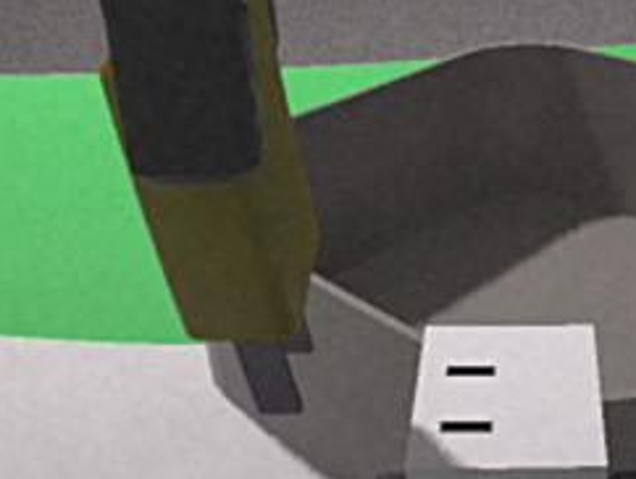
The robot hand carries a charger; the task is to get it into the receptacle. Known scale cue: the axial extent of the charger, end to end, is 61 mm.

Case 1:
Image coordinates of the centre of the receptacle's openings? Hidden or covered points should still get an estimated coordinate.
(468,398)
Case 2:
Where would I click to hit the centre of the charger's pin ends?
(288,381)
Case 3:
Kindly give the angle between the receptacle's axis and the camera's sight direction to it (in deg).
49
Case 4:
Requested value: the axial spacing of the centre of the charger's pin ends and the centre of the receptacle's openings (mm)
2
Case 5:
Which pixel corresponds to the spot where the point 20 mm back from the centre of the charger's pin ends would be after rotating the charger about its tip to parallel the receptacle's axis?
(269,270)
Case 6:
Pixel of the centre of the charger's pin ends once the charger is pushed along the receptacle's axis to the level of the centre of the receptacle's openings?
(290,393)
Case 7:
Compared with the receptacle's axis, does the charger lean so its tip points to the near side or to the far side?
far side
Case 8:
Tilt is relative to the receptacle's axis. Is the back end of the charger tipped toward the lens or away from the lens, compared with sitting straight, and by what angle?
Toward the lens, 5°
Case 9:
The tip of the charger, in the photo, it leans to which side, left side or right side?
right
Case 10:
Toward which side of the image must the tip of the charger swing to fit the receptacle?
Left
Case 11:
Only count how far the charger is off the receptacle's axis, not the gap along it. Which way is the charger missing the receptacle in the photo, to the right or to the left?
It's missing it to the left.
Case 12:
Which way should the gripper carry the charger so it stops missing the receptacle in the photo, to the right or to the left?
It should carry it to the right.
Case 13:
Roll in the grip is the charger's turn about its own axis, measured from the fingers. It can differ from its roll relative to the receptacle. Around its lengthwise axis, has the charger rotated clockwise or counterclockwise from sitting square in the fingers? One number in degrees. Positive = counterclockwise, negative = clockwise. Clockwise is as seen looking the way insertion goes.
-8
